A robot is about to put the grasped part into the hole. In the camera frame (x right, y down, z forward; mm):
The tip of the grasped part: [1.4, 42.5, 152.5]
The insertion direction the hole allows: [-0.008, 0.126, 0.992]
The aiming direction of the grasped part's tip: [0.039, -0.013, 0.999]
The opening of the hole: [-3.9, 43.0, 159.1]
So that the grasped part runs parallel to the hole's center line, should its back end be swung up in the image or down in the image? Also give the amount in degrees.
8 deg up
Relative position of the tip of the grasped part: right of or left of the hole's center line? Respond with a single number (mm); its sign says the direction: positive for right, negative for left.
5
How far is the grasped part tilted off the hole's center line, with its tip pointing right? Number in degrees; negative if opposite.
3
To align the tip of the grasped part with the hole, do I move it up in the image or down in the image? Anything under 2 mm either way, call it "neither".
neither
